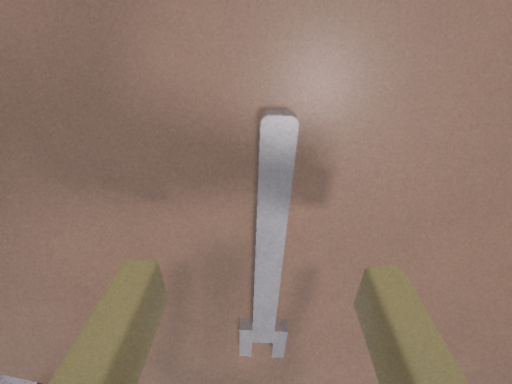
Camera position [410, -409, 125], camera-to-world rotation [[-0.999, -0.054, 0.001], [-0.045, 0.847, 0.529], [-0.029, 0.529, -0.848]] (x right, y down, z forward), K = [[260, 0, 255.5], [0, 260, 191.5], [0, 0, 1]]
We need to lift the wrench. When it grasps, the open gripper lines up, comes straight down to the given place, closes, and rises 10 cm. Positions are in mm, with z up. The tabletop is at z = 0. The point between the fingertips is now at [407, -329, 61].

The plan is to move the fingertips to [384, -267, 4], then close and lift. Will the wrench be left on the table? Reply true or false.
false
